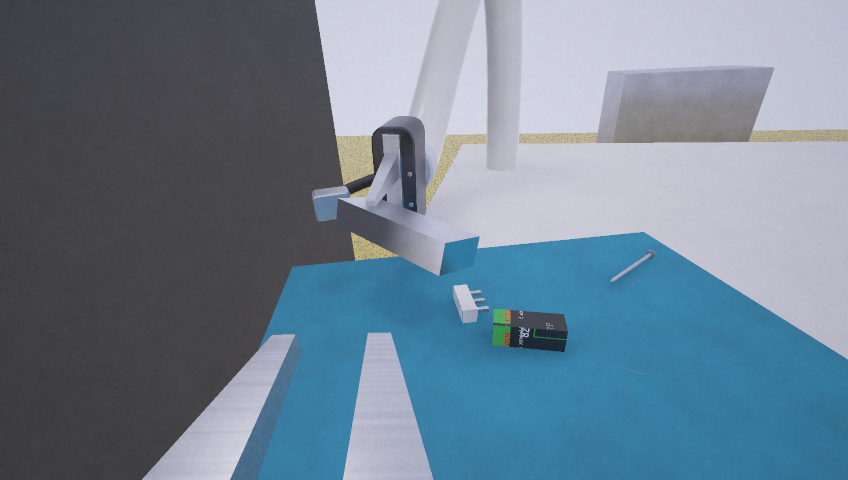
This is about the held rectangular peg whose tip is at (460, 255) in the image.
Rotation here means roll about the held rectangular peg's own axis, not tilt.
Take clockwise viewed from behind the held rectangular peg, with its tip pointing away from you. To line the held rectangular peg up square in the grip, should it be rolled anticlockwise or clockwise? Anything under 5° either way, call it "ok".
Clockwise

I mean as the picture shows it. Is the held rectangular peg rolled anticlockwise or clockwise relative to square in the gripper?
Clockwise
